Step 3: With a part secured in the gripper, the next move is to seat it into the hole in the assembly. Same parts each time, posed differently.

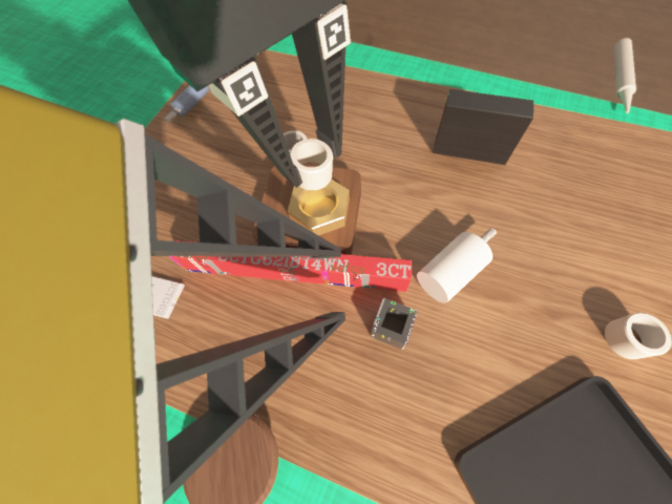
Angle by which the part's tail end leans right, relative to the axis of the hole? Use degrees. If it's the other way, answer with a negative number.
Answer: 5
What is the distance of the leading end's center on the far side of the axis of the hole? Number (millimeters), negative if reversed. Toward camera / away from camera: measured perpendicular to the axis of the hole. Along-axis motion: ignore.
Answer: 3.0

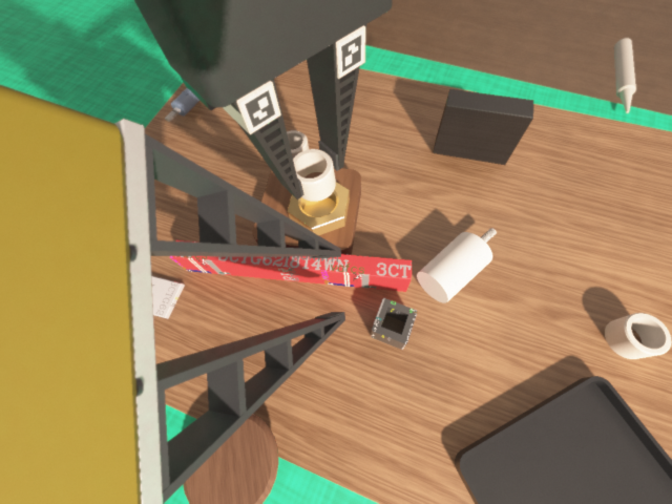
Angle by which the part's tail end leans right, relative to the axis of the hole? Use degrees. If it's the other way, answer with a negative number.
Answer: -2
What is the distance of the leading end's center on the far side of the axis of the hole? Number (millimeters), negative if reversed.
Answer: -6.6

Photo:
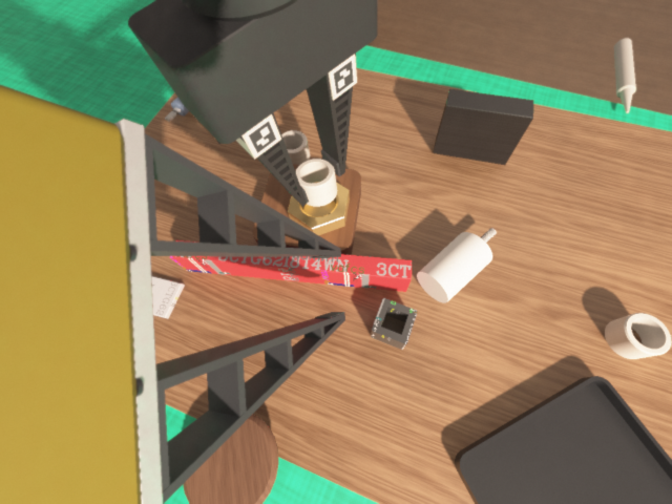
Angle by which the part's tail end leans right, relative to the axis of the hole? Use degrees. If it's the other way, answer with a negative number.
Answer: -2
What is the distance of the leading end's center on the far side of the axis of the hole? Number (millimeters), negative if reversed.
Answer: -1.4

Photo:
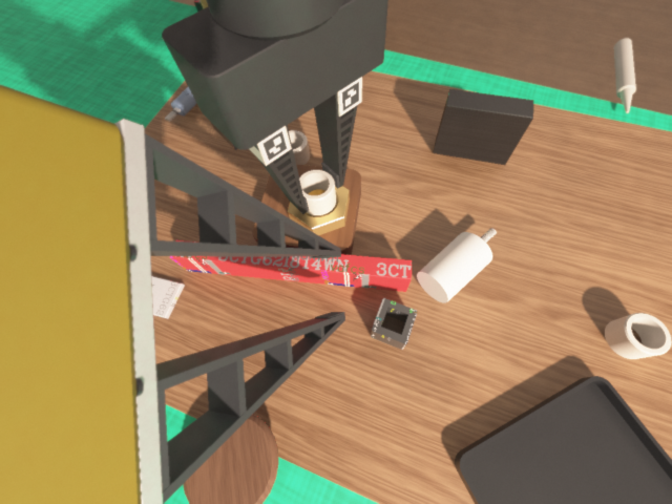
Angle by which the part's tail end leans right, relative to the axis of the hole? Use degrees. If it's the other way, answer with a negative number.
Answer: 0
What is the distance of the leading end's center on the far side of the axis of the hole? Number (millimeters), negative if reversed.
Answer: 0.0

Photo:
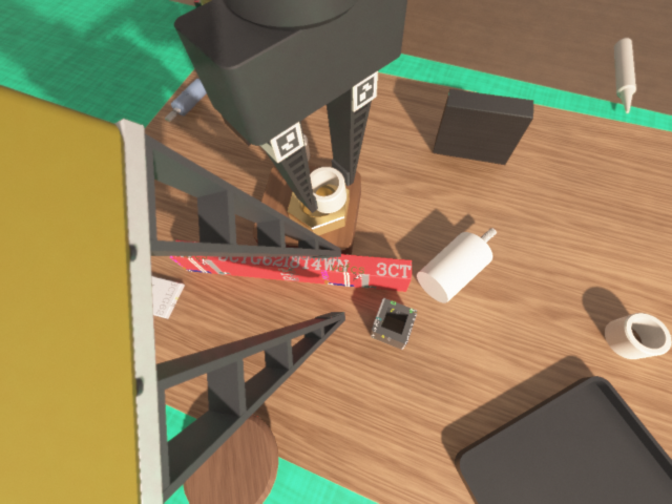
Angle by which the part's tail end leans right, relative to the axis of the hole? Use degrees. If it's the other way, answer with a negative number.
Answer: -4
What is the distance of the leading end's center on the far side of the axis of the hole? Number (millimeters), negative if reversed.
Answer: -1.5
